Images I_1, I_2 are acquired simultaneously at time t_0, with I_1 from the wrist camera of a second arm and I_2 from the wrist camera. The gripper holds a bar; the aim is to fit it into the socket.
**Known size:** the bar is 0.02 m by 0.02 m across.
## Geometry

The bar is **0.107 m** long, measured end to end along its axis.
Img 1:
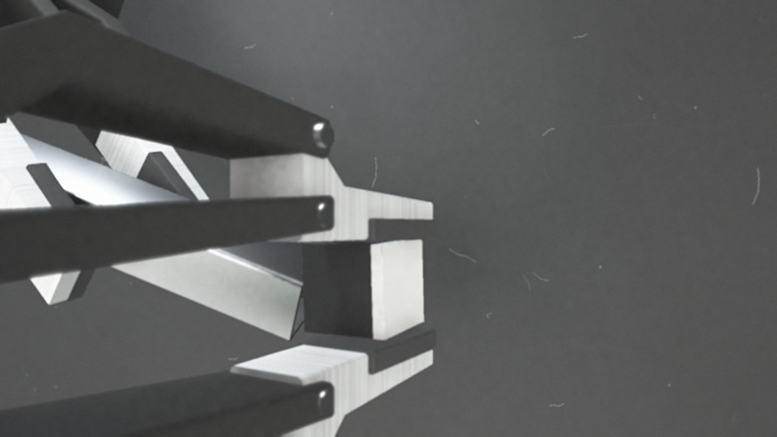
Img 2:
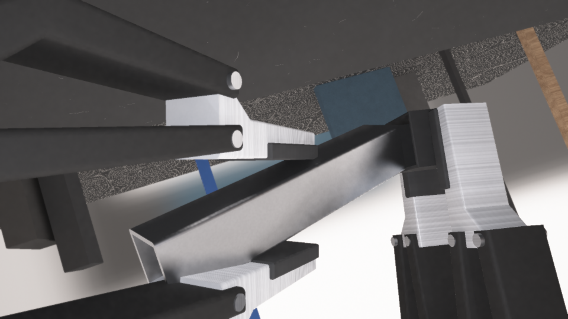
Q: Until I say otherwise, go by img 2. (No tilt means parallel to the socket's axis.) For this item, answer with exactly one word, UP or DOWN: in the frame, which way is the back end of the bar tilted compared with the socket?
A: DOWN

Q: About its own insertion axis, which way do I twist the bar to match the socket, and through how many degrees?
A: Counterclockwise, through 19 degrees.

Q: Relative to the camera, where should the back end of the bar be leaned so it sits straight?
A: Away from the camera

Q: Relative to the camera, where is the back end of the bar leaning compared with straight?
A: Toward the camera

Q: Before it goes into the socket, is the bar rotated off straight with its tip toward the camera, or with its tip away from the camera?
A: It's rotated with its tip away from the camera.

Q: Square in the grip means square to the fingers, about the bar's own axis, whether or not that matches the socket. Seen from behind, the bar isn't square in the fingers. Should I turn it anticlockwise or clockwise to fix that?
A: anticlockwise

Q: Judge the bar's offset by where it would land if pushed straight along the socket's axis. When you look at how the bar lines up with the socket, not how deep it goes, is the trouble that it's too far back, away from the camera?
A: Yes

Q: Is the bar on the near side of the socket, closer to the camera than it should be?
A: No

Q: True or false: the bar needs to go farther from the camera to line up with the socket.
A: False
